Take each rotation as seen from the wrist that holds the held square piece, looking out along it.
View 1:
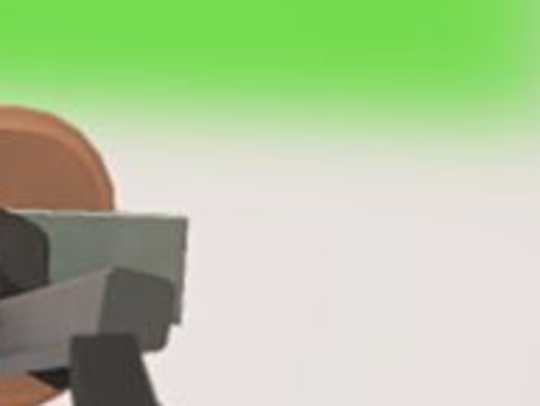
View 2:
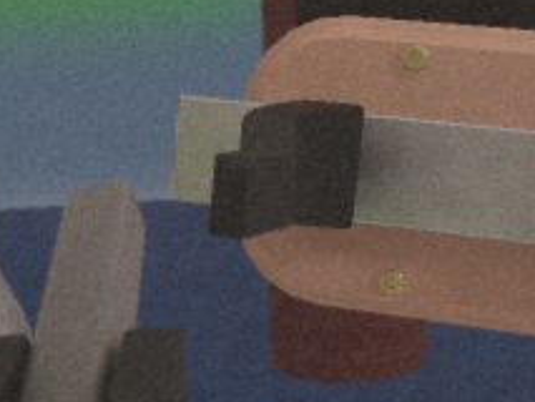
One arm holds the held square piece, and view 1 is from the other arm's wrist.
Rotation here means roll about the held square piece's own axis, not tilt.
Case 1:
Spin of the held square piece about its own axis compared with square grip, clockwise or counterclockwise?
counterclockwise
